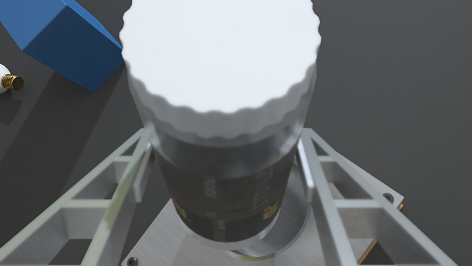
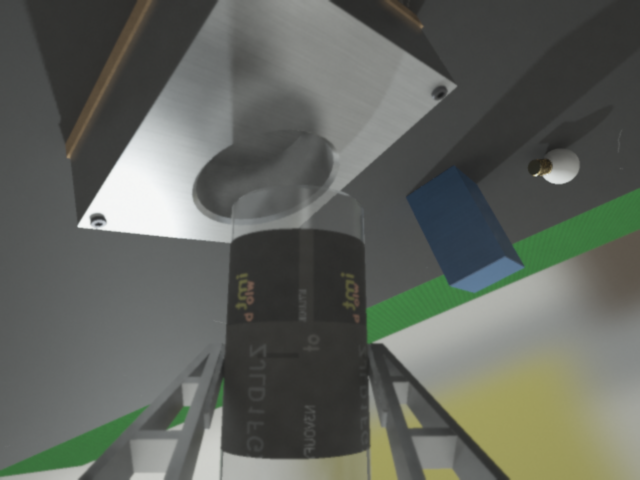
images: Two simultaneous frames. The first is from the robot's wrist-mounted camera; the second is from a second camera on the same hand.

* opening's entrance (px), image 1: (252, 198)
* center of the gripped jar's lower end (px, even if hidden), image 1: (228, 198)
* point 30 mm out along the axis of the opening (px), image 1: (234, 190)
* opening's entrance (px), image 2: (268, 183)
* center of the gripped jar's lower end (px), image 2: (298, 207)
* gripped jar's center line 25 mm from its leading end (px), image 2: (297, 269)
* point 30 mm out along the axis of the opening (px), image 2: (289, 245)
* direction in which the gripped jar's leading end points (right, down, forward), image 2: [0.00, -0.96, 0.26]
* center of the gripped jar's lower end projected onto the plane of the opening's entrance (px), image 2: (286, 176)
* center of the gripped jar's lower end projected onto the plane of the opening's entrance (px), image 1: (237, 202)
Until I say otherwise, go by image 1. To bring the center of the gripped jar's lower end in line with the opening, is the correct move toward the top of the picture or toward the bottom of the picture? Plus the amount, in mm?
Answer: up, 4.6 mm
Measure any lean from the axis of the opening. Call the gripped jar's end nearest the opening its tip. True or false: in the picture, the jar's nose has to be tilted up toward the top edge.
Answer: True
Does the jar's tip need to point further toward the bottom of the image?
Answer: No
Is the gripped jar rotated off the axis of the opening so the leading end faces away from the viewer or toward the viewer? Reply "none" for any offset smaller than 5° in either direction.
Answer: away
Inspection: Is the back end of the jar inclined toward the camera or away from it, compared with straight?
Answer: The back end is inclined 11° toward the camera.
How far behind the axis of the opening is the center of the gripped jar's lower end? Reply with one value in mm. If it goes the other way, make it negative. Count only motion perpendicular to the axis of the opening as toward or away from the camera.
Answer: +6.6
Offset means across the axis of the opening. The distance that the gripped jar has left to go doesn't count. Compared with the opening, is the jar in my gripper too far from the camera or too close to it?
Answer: It's too far from the camera.
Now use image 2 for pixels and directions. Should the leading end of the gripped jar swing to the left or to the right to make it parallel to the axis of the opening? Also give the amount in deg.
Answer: left, 19°
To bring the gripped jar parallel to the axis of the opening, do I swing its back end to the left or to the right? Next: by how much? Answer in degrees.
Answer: right, 19°
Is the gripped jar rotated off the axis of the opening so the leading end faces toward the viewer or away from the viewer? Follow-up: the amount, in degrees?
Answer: toward, 10°
